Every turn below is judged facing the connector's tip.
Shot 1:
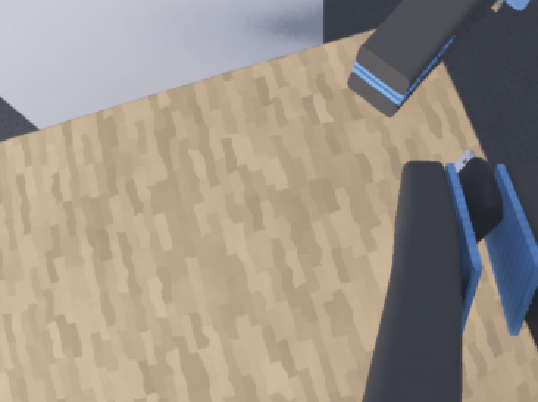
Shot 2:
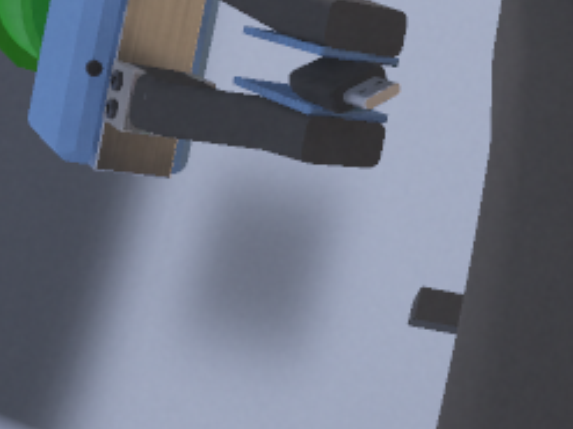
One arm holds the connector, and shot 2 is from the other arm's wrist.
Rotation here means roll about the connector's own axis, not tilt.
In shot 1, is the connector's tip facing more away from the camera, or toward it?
away

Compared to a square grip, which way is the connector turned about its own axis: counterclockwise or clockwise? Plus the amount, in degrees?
counterclockwise, 31°
